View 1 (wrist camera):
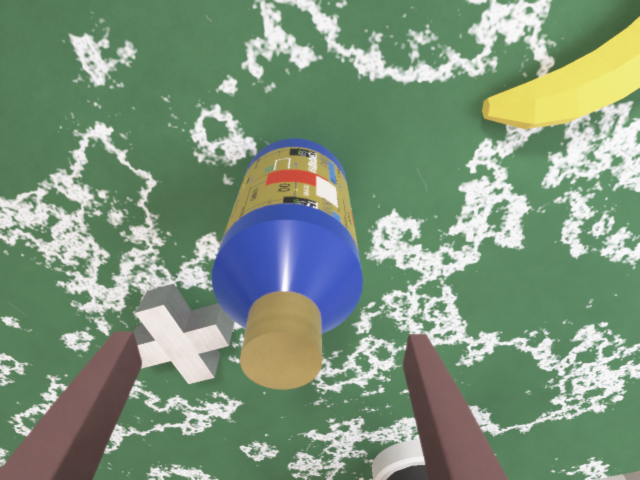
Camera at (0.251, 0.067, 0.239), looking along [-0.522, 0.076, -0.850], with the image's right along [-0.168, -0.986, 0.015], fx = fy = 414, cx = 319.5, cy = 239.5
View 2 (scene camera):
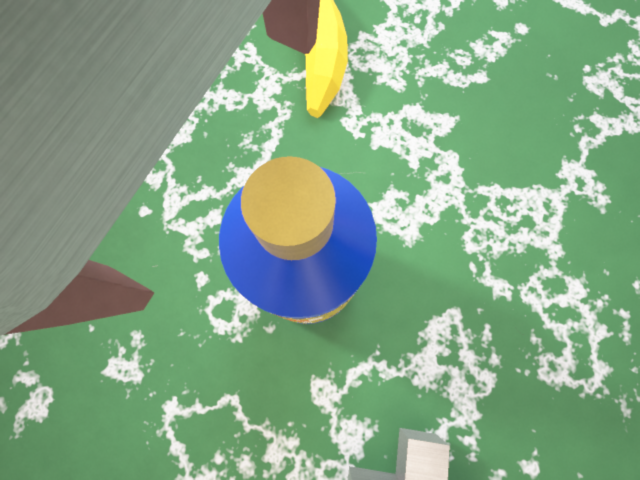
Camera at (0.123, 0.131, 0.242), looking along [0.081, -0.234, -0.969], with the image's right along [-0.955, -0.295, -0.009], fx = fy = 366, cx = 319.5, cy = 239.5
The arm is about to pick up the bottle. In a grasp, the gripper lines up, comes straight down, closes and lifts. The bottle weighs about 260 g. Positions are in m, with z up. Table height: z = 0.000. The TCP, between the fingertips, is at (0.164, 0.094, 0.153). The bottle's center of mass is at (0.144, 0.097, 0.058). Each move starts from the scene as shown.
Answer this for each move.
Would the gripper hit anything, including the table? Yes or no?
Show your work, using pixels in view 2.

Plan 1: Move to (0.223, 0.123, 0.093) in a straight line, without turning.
Path of the gripper's tip: (216, 153) to (103, 244)
Height above the table: 0.153 m to 0.093 m
Nothing is in the way.
Answer: No

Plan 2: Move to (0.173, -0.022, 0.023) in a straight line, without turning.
Path of the gripper's tip: (216, 153) to (319, 92)
Height above the table: 0.153 m to 0.023 m
After 0.064 m, a finger hits the bottle at (243, 199).
Answer: Yes
